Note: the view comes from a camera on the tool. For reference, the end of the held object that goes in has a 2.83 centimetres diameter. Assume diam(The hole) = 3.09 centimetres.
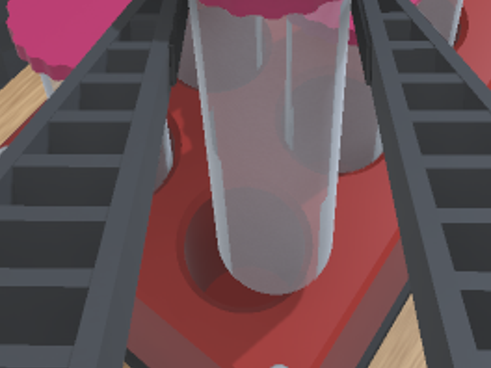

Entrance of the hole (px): (244, 241)
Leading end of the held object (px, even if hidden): (274, 236)
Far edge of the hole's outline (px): (242, 183)
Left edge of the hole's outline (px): (183, 242)
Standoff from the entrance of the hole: 7 mm
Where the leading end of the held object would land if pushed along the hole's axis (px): (274, 249)
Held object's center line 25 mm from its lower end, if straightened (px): (274, 187)
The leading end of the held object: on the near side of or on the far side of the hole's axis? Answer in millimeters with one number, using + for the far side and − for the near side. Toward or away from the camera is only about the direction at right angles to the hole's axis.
-2
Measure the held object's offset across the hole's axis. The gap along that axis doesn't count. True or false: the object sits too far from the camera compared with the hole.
False
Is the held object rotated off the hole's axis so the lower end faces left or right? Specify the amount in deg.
0°
